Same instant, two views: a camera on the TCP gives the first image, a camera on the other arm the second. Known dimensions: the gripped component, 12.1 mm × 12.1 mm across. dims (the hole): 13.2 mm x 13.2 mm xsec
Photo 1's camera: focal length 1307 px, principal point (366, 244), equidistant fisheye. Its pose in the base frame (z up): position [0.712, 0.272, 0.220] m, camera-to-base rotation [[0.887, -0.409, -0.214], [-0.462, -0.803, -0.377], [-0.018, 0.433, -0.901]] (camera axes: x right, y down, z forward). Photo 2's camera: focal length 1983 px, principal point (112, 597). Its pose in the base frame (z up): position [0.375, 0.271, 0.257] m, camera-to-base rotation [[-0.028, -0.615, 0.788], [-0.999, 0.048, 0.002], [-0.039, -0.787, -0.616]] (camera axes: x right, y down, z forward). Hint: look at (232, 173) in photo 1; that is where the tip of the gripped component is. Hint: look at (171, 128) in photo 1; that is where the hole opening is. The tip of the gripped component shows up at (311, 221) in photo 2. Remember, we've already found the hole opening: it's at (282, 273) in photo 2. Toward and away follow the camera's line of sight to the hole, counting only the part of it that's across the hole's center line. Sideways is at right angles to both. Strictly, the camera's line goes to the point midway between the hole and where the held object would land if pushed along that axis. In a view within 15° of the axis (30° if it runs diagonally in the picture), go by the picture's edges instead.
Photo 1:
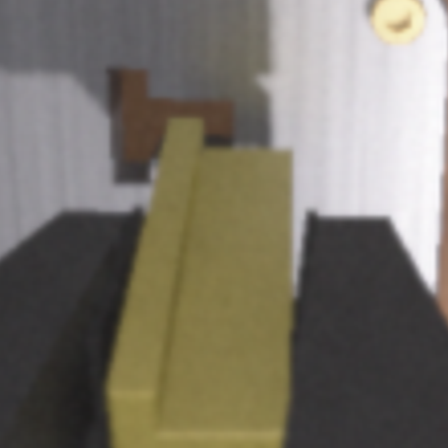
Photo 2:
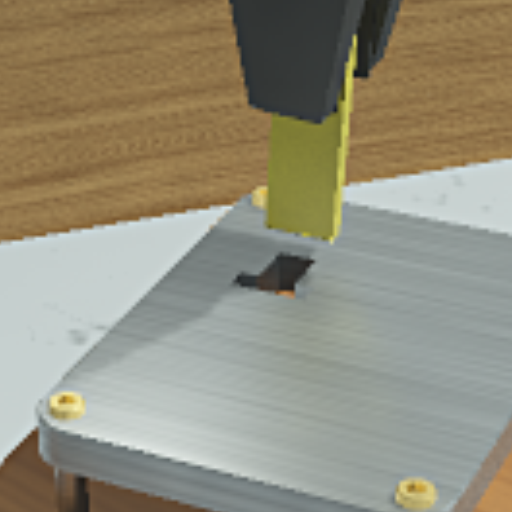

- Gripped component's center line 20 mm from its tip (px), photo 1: (222, 268)
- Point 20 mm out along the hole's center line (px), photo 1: (137, 206)
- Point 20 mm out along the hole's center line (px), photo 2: (284, 164)
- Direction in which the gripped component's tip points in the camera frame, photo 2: [-0.01, 0.82, 0.58]
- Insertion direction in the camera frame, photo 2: [0.04, 0.79, 0.62]
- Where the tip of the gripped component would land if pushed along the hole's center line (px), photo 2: (311, 257)
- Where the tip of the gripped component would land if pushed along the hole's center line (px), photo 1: (240, 149)
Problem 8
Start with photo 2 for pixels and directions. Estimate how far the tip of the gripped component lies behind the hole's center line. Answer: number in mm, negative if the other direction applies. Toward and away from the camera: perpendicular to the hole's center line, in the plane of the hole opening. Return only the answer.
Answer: 6
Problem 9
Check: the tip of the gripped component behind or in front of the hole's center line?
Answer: Behind
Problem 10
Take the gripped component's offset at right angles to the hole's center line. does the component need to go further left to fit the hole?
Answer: yes
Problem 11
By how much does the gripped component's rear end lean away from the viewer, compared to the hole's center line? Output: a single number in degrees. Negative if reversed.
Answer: 2.9
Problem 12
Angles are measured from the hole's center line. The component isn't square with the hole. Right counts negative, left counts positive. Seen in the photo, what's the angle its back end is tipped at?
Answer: -2.8°
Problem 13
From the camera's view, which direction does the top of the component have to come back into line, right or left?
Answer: Left
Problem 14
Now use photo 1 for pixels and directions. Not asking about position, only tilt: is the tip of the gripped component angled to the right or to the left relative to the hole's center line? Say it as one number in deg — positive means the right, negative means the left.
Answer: -4.0
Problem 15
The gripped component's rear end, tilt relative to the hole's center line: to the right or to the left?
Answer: Right
